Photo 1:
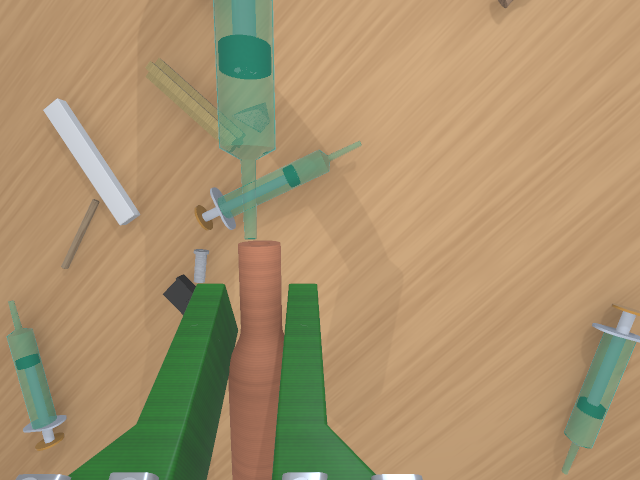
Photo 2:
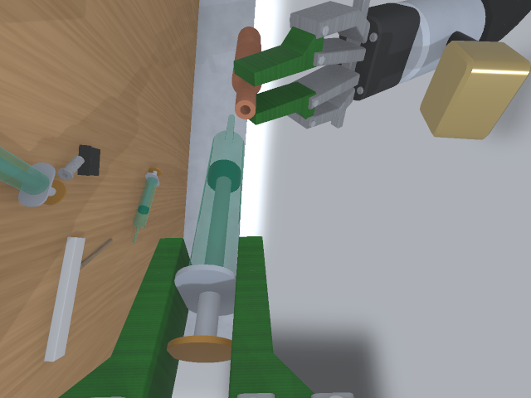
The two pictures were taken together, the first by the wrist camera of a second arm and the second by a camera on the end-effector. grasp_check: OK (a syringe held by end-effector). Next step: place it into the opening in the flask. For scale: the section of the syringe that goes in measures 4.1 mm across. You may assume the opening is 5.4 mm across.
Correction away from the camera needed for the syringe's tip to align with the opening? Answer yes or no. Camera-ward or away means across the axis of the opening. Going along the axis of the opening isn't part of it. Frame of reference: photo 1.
No
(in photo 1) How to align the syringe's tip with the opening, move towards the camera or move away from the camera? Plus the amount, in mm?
8 mm towards
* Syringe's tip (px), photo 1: (250, 238)
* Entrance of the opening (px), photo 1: (259, 243)
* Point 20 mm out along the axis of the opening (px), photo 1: (257, 165)
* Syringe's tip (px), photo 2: (231, 117)
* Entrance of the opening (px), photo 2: (245, 110)
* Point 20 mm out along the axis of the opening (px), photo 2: (244, 131)
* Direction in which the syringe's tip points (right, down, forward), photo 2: [-0.02, -0.73, 0.69]
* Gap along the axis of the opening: 0 mm
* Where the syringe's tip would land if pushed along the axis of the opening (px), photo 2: (231, 116)
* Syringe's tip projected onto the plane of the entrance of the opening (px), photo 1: (250, 239)
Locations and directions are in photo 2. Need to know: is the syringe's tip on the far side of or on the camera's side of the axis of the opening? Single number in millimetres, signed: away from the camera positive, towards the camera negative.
5
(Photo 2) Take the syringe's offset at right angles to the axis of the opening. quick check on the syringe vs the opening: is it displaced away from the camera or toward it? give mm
away from the camera, 5 mm
